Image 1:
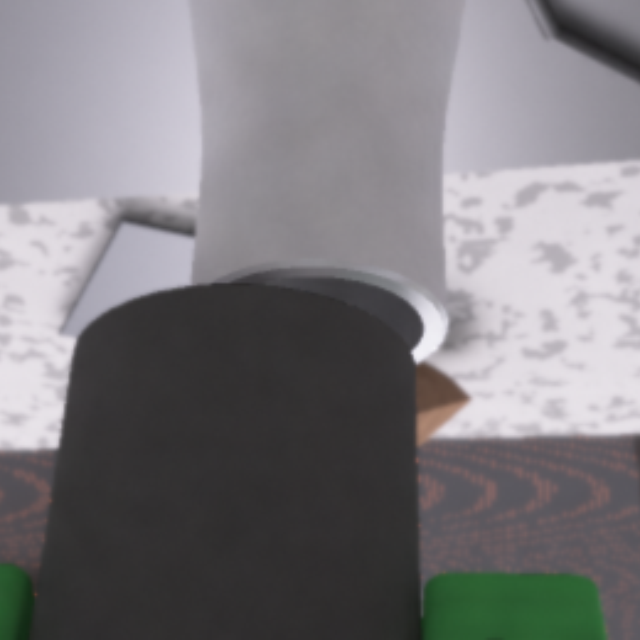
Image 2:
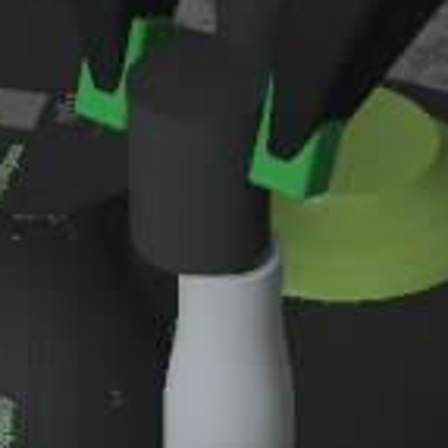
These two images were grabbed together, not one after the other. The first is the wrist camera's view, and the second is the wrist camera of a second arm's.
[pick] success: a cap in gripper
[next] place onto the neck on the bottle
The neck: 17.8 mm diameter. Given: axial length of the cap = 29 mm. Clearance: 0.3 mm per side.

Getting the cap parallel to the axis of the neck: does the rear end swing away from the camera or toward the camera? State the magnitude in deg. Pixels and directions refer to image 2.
0°
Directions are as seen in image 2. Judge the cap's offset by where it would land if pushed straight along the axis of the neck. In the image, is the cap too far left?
Yes
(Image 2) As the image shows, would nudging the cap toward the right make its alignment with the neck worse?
No
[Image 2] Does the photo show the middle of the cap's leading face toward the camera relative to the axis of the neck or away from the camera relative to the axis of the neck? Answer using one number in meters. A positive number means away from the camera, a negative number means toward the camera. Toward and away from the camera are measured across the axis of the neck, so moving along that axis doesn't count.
0.0012
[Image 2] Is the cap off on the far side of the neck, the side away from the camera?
Yes
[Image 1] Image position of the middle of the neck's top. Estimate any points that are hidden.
(317, 329)
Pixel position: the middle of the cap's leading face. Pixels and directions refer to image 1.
(245, 365)
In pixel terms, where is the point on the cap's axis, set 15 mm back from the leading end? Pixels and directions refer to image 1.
(230, 590)
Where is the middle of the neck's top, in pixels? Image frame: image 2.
(231, 247)
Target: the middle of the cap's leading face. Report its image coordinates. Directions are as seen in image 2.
(200, 234)
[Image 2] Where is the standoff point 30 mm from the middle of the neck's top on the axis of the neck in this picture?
(232, 91)
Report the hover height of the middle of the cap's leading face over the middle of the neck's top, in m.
0.0019 m
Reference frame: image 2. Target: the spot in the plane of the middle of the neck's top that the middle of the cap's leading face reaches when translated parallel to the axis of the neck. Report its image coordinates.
(201, 243)
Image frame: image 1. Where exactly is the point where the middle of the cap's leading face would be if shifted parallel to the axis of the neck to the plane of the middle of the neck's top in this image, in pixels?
(246, 340)
